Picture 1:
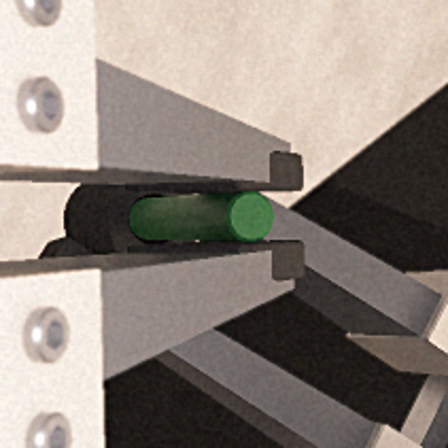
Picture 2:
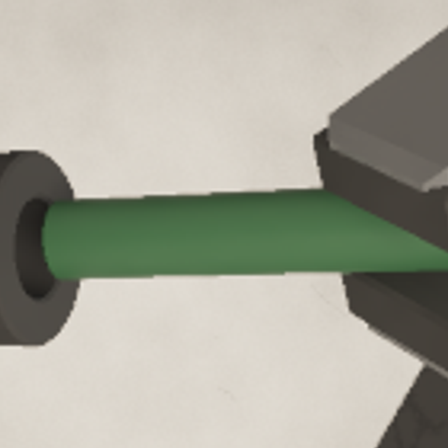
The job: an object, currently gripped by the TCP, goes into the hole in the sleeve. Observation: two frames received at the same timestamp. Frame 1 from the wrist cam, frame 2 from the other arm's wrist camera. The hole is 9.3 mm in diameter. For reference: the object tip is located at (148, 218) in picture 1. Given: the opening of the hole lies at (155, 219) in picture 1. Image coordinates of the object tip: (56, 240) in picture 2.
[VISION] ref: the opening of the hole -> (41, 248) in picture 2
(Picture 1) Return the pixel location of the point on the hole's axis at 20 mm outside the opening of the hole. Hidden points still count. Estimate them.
(202, 218)
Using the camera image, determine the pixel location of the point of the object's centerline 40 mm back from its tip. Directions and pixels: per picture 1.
(242, 216)
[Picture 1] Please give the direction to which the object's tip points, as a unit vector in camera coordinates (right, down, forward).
[-0.54, -0.01, 0.84]
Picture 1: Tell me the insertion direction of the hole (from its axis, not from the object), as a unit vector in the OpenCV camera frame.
[-0.57, 0.00, 0.82]
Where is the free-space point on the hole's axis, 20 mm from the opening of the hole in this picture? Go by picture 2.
(246, 246)
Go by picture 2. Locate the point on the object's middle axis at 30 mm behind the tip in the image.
(377, 228)
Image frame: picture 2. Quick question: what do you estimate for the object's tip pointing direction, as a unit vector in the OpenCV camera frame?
[-0.91, 0.02, 0.41]
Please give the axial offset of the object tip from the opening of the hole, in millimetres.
0.9 mm
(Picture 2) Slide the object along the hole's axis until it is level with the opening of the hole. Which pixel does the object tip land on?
(48, 240)
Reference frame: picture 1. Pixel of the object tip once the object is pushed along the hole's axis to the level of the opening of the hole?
(146, 218)
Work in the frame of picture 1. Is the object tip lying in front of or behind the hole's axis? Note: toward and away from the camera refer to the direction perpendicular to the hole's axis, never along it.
in front
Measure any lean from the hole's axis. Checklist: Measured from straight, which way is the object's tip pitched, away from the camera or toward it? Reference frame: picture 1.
The tip is pitched 2.3° away from the camera.
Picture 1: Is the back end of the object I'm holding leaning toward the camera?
Yes.
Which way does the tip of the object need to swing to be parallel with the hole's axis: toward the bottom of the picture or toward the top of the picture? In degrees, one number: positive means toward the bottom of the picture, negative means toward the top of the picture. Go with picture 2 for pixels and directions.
-1.3
